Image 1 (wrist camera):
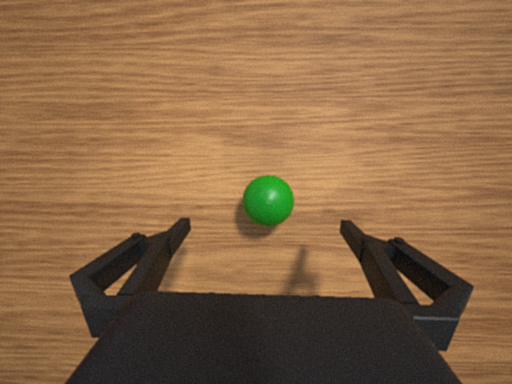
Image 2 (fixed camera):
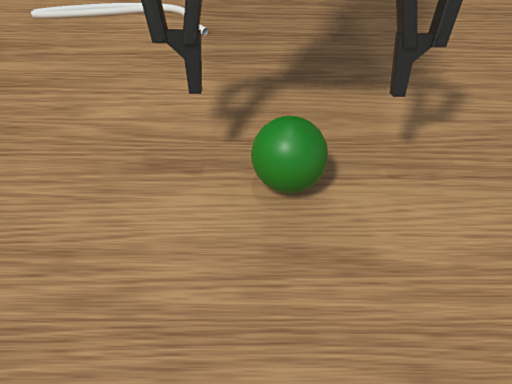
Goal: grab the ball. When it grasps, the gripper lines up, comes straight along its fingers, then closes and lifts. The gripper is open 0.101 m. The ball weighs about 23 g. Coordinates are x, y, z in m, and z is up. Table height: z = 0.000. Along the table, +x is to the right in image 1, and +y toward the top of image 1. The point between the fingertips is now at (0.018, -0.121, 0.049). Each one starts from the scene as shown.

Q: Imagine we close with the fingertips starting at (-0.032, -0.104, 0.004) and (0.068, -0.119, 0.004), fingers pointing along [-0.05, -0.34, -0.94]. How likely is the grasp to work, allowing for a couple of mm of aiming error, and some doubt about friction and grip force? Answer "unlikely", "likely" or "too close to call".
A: likely

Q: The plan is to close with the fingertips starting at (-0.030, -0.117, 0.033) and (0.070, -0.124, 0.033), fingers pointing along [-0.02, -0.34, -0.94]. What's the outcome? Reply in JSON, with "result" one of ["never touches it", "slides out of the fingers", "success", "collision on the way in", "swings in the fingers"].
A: {"result": "slides out of the fingers"}

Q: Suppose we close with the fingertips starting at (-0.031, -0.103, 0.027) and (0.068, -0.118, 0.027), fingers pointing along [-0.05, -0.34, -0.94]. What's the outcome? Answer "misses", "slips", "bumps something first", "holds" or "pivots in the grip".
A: holds

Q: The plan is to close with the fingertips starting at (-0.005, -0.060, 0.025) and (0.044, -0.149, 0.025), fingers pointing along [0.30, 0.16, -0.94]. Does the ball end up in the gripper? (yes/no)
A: yes

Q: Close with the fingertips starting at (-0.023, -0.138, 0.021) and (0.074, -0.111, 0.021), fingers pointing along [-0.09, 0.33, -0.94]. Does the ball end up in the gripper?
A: No.

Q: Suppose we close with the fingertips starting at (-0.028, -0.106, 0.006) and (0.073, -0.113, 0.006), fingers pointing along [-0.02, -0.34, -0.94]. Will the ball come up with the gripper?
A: Yes

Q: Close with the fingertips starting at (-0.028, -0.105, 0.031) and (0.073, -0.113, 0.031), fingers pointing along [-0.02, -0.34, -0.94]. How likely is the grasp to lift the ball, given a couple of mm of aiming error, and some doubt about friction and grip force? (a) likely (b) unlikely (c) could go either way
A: c

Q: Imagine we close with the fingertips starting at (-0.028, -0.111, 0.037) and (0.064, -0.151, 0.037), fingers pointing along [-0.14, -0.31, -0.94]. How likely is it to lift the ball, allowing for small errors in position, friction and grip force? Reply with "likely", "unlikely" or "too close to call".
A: unlikely

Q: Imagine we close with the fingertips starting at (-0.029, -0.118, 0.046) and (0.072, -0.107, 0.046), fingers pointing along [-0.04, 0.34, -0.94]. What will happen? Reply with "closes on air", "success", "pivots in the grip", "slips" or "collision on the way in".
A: closes on air
